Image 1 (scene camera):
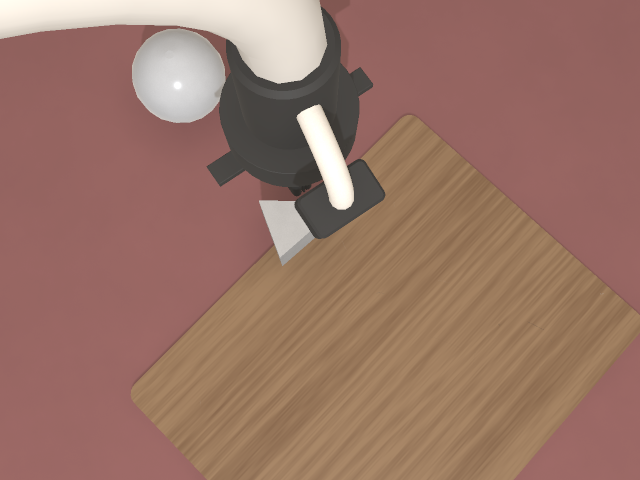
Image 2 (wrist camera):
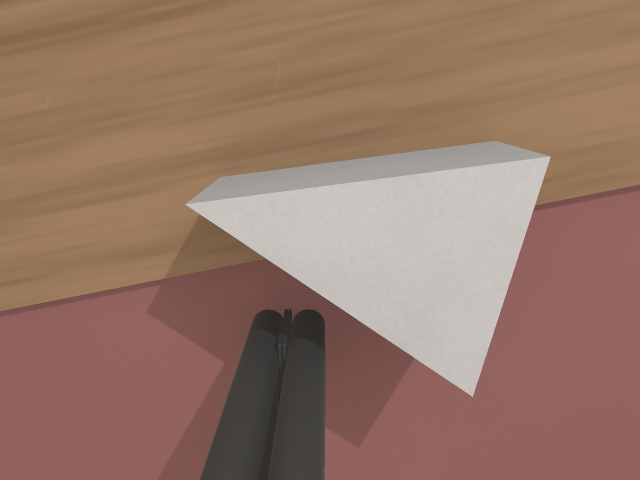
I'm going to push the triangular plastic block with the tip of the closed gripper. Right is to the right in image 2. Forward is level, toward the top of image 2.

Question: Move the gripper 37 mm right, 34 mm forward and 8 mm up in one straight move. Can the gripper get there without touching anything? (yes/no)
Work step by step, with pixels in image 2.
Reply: Path of the gripper's tip: (289, 353) to (455, 222)
Height above the table: 5 mm to 12 mm
After 13 mm, a finger hits the triangular plastic block at (365, 309).
Answer: no

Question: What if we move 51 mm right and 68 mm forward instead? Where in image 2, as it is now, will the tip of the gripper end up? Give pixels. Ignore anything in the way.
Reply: (520, 63)

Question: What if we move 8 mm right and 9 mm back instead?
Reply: (322, 388)
